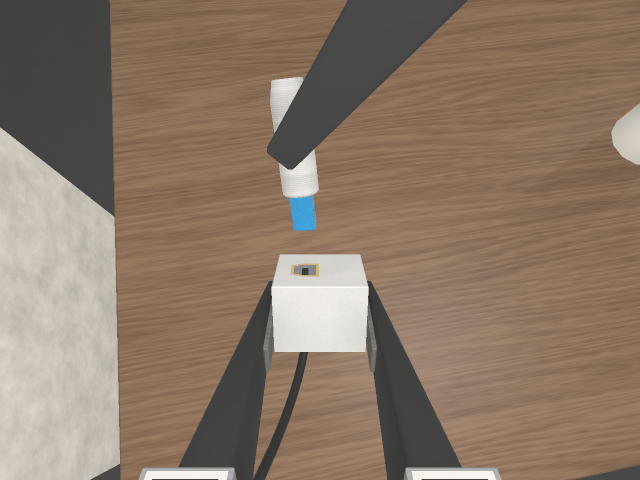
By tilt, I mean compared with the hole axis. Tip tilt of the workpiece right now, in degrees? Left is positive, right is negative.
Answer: -6°

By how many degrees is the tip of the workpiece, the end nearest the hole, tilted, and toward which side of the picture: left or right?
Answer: 6° to the right

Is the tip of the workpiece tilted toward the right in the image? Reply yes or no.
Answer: yes

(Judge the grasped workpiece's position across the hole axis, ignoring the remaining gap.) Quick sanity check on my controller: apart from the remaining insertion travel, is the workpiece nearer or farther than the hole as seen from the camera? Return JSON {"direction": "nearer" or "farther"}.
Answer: {"direction": "farther"}

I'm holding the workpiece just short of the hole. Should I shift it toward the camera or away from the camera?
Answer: I should shift it toward the camera.
